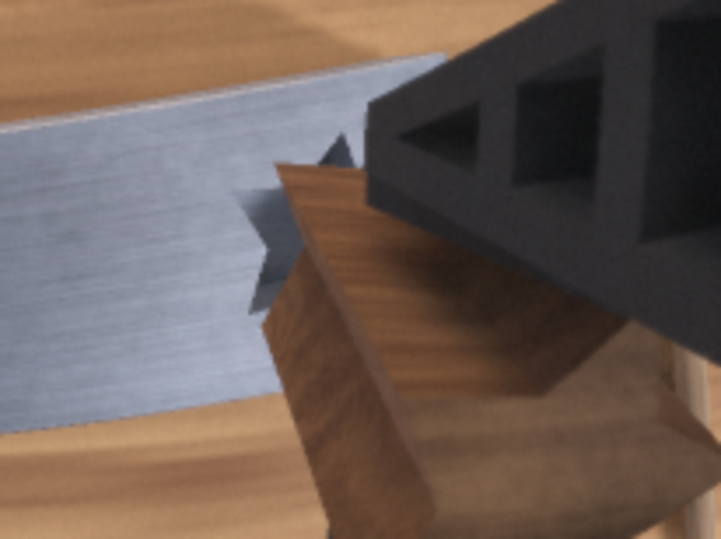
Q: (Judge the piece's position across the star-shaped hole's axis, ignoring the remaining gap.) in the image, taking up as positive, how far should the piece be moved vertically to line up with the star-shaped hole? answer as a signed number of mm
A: -5 mm
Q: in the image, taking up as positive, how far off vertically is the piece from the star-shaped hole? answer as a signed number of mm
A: +5 mm
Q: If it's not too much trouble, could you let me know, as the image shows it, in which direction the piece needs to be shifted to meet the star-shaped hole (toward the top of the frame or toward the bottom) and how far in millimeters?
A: Toward the bottom of the frame, 5 mm
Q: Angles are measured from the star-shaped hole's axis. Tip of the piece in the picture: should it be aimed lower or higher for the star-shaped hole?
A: lower
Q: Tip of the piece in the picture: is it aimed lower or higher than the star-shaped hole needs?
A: higher
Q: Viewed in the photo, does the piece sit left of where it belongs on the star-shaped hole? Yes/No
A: Yes
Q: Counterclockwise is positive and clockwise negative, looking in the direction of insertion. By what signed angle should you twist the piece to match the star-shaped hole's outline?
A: +9°
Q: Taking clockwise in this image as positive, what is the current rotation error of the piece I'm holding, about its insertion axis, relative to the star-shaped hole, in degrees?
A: +9°
